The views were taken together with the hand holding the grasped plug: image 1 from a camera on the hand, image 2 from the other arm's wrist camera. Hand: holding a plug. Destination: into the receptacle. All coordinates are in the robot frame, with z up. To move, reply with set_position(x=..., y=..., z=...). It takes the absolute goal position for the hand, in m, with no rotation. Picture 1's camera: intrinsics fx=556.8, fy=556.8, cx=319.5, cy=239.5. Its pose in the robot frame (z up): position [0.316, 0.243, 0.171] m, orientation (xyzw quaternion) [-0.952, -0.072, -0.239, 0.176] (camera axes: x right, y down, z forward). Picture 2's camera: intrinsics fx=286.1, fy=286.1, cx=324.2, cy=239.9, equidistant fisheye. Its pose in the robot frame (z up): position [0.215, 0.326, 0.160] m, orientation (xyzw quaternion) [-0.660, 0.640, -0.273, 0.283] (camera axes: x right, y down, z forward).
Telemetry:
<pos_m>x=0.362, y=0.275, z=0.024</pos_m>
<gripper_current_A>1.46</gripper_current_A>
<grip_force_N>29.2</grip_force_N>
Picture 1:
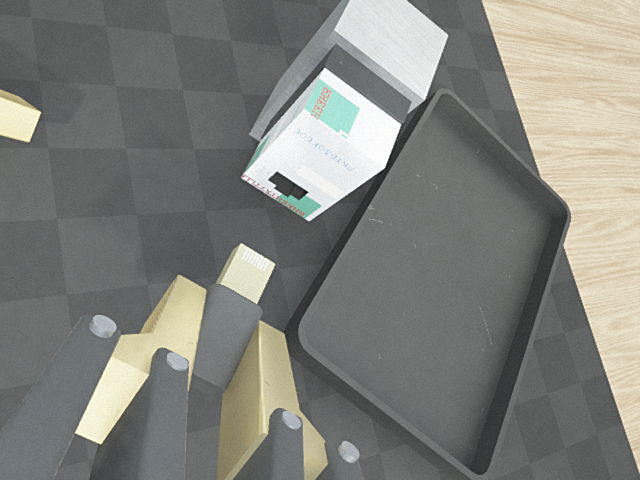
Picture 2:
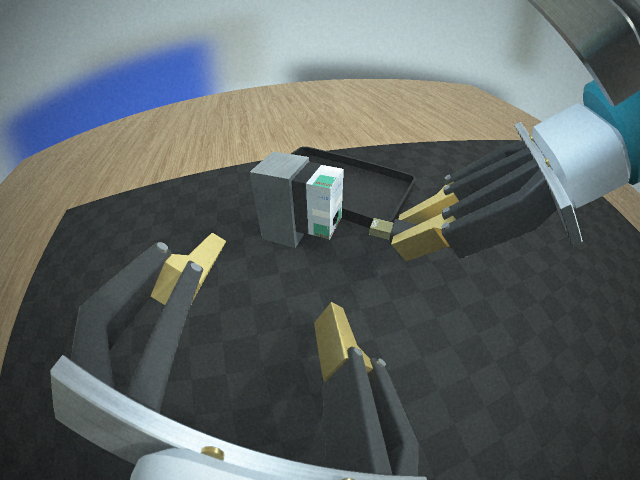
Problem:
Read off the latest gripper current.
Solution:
1.46 A

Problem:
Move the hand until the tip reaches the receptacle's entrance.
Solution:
set_position(x=0.371, y=0.301, z=0.024)
